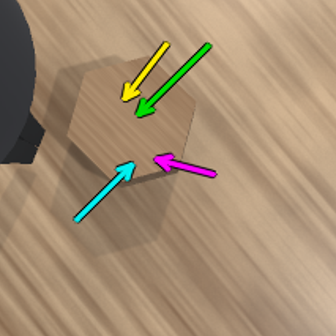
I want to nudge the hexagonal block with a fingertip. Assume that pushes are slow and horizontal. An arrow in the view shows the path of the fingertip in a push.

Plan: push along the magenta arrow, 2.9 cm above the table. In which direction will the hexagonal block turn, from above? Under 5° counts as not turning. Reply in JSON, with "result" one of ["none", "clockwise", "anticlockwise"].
{"result": "clockwise"}

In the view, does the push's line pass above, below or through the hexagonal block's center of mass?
Below it

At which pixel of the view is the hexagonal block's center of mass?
[134, 125]

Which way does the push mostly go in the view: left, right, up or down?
left

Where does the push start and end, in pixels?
From [213, 174] to [157, 159]
